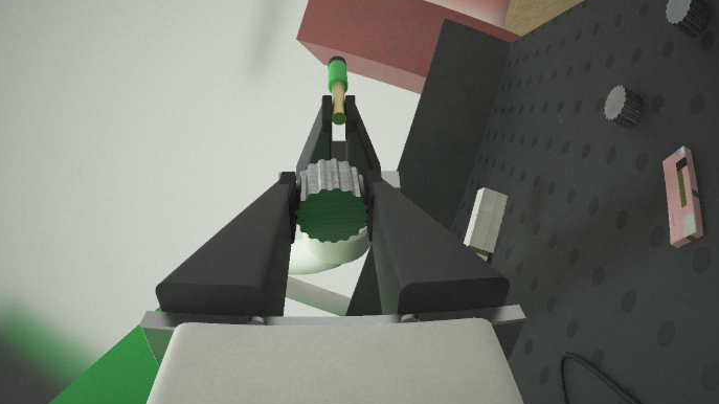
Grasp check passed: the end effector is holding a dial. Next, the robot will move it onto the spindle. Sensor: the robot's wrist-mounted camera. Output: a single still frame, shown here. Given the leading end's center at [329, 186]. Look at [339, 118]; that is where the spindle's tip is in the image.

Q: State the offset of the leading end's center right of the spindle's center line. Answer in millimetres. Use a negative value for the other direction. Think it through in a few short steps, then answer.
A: Leading end at [329, 186], spindle at [339, 118]
Gap along the axis ≈ 70.3 mm
Pushed straight on, it lands at [330, 112]
Its miss has a component of 8.4 px left
Scale that way ≈ 1.76 px/mm
Offset = 8.4 / 1.76 = 4.8 mm
Final answer: -4.8
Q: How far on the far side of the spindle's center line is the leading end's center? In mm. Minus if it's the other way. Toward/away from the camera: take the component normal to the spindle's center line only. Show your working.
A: Leading end at [329, 186], spindle at [339, 118]
Gap along the axis ≈ 70.3 mm
Pushed straight on, it lands at [330, 112]
Its miss has a component of 6.0 px towards the camera
Scale that way ≈ 1.56 px/mm
Offset = 6.0 / 1.56 = 3.8 mm
Final answer: -3.8
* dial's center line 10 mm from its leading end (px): [331, 202]
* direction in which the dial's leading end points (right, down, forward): [-0.04, -0.63, 0.77]
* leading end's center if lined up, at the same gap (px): [341, 193]
